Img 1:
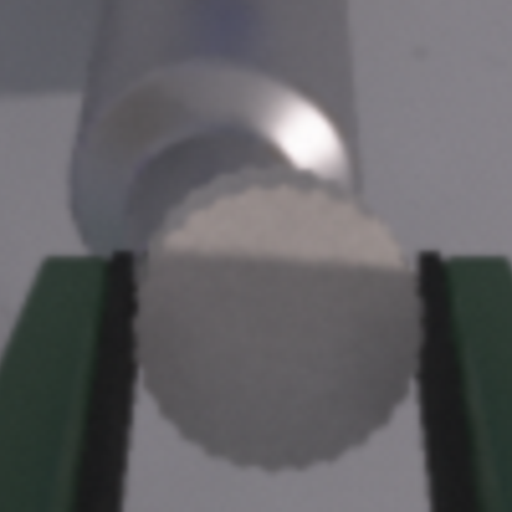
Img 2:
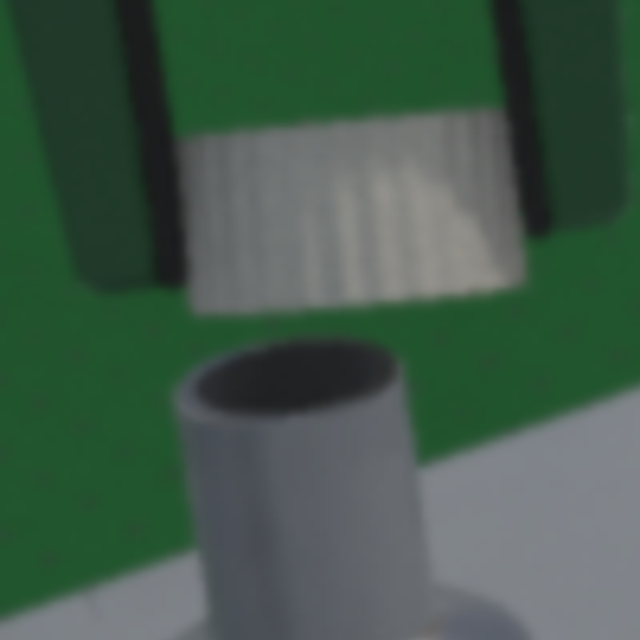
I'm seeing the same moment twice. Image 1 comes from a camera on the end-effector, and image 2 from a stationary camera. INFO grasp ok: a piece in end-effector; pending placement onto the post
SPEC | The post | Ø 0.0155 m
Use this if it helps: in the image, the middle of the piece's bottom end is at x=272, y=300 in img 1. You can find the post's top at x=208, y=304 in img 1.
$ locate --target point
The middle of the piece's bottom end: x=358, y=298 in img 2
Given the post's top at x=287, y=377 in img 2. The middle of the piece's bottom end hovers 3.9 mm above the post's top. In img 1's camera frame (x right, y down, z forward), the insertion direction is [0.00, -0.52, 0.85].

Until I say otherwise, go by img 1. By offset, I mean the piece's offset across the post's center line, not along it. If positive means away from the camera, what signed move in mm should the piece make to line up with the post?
+2.8 mm

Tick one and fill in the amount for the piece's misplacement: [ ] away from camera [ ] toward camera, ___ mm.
Toward camera, 2.8 mm

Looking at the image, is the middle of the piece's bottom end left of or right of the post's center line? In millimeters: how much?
right, 5.4 mm

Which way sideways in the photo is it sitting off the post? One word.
right

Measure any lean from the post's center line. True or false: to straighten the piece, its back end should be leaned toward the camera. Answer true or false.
false

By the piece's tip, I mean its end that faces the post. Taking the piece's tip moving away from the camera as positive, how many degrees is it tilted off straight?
18°
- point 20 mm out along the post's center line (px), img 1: x=201, y=433
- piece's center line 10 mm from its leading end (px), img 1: x=278, y=326
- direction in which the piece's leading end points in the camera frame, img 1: [-0.05, -0.23, 0.97]
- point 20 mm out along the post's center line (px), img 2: x=244, y=95
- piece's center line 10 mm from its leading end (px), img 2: x=344, y=150
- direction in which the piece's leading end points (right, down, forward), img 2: [0.09, 0.99, -0.13]
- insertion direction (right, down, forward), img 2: [0.15, 0.97, 0.19]
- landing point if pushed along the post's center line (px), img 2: x=366, y=352
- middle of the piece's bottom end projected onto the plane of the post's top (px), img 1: x=272, y=277

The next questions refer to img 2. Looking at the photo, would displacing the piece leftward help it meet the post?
Yes

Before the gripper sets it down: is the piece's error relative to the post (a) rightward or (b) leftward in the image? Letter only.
a
